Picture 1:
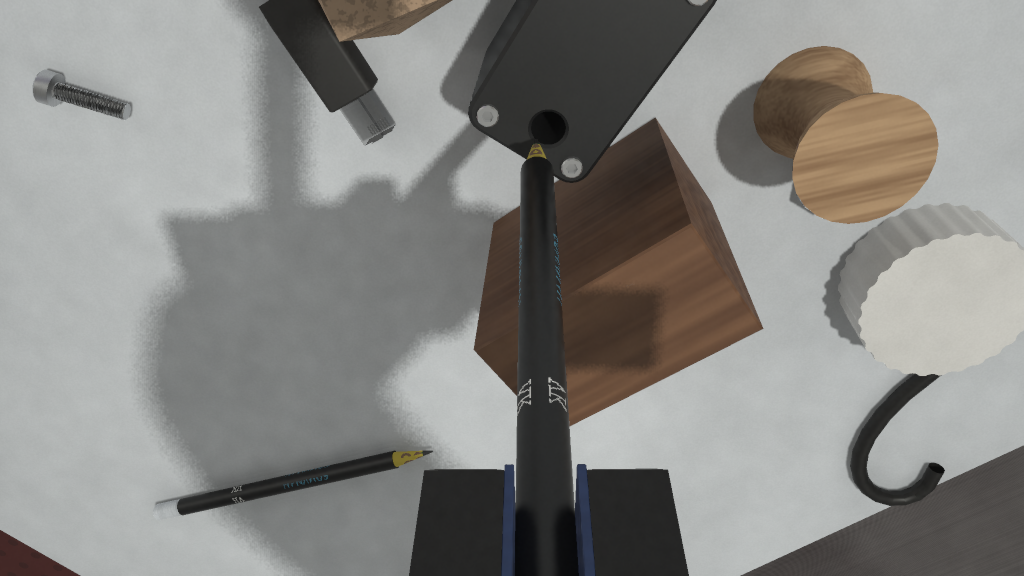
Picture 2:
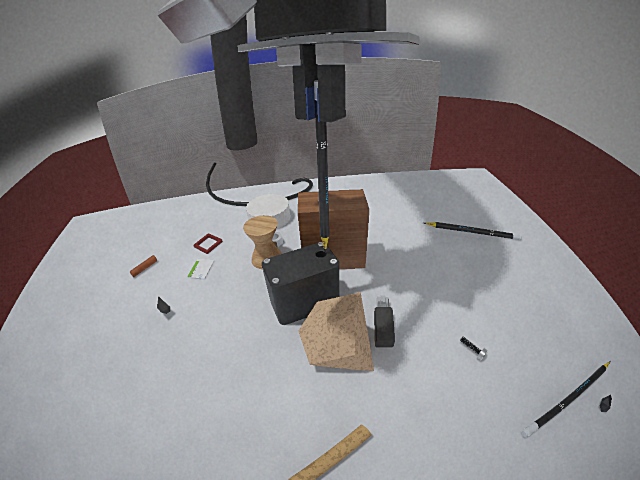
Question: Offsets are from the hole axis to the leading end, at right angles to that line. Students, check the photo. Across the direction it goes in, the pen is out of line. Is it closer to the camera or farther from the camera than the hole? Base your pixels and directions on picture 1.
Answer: Farther
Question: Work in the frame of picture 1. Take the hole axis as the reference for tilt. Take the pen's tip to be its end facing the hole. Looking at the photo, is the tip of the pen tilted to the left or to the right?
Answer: To the left.
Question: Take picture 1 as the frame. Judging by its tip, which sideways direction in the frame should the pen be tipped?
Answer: Right
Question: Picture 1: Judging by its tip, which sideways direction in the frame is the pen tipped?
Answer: Left
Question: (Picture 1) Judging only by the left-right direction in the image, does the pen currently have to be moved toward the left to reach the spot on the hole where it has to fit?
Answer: No
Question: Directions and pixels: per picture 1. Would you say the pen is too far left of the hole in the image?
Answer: Yes
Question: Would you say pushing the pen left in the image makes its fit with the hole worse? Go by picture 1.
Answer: Yes
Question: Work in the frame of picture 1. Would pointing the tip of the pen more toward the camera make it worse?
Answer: Yes
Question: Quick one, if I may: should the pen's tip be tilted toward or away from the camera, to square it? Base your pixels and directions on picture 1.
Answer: Away
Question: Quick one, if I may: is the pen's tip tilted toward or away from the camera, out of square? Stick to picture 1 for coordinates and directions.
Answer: Toward
